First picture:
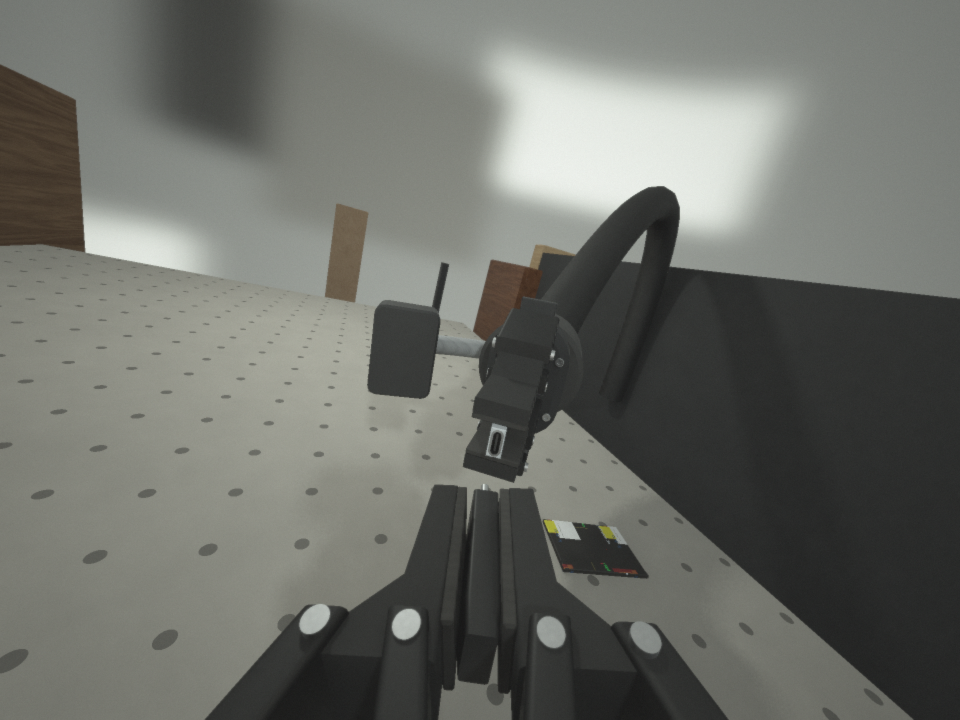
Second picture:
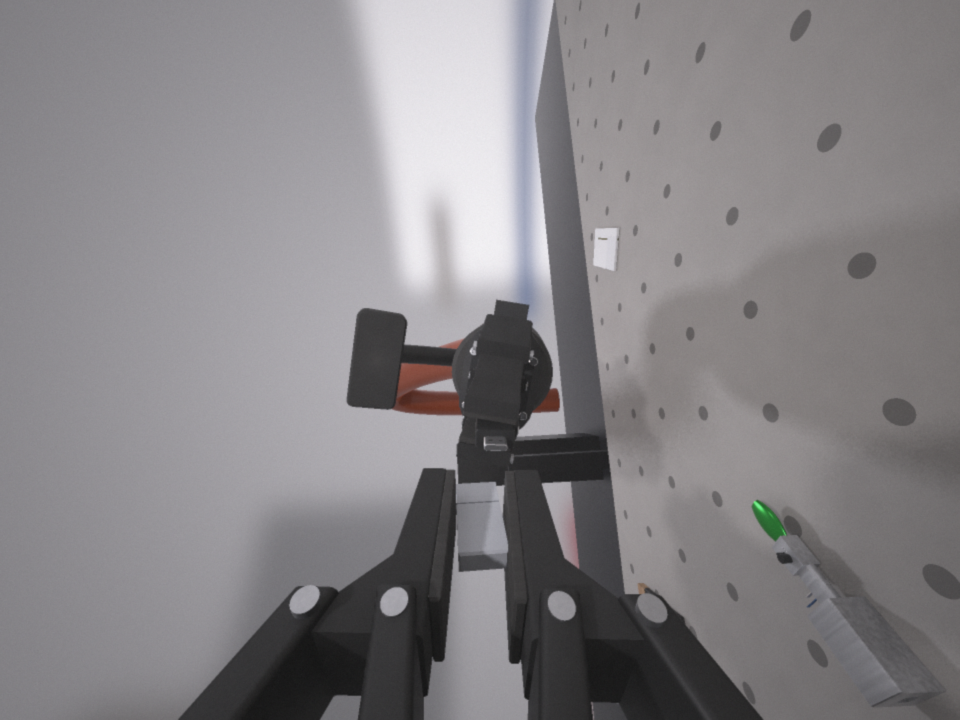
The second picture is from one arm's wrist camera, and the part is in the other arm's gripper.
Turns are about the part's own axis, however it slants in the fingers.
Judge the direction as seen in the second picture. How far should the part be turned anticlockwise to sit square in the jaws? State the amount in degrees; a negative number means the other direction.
-7
